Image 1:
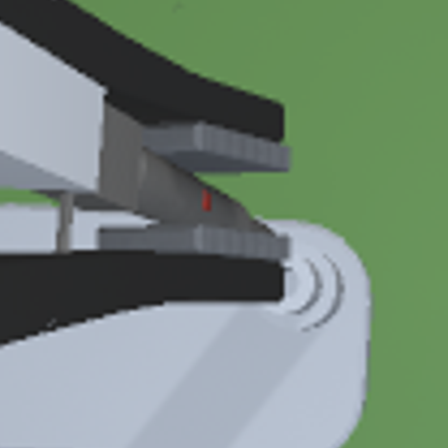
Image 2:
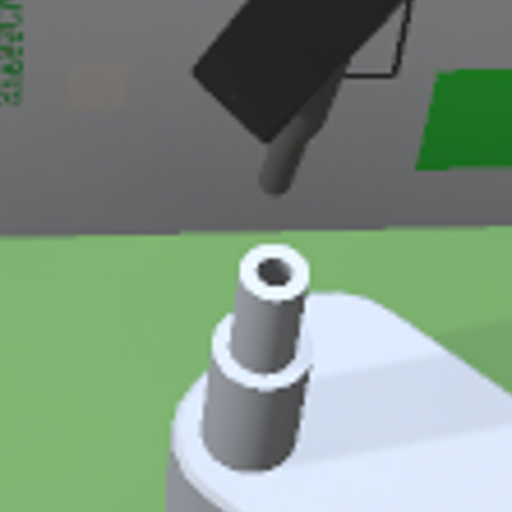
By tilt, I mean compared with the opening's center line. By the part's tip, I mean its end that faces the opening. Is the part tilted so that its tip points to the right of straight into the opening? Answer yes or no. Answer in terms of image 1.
yes
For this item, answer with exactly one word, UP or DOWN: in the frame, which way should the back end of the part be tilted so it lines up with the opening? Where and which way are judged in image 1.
DOWN
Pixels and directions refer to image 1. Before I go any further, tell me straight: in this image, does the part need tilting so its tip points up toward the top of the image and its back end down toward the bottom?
Yes
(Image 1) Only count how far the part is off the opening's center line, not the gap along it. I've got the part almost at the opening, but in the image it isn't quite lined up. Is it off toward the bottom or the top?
top
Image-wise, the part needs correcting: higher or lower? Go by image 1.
Lower
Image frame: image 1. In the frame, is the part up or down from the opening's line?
It's up from the line in the frame.
